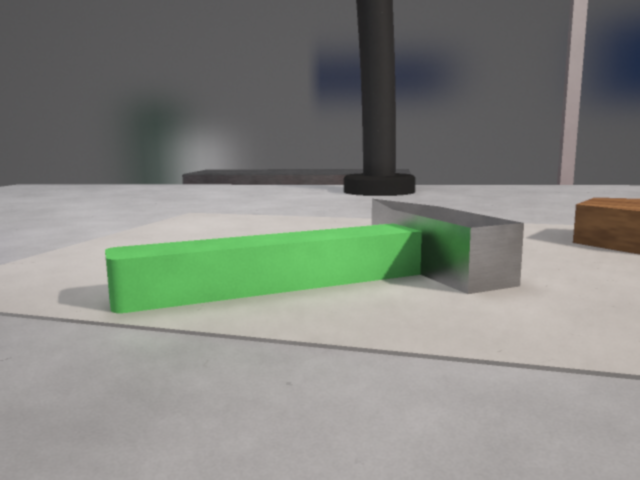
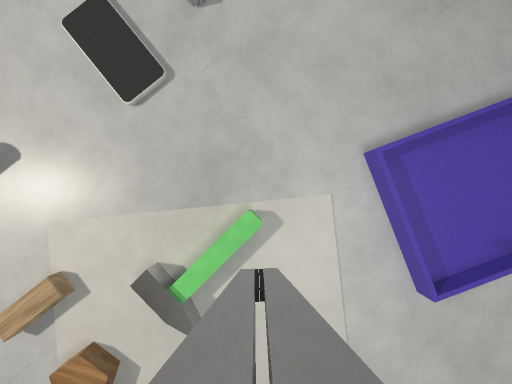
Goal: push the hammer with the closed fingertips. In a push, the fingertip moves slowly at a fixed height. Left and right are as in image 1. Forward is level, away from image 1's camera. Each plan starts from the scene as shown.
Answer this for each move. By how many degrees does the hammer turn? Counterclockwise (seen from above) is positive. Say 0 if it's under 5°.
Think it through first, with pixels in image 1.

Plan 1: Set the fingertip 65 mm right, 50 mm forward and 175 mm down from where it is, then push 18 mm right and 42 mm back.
Center of mass: (423, 241)
Path: (282, 237) to (315, 254)
Looking along the push, its line passes 66 mm right of the center of mass.
Pushing on the right turns it counterclockwise.
Answer: 27

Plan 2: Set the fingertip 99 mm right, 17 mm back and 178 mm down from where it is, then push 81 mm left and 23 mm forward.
Center of mass: (423, 241)
Path: (353, 272) to (169, 261)
Looking along the push, its line passes 70 mm left of the center of mass.
Pushing on the left turns it clockwise.
Answer: -14

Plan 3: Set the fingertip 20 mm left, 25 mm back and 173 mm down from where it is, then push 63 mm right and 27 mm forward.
Center of mass: (423, 241)
Path: (52, 268) to (223, 252)
Looking along the push, its line passes 1 mm right of the center of mass.
That leaves almost no lever to turn it.
Answer: 0
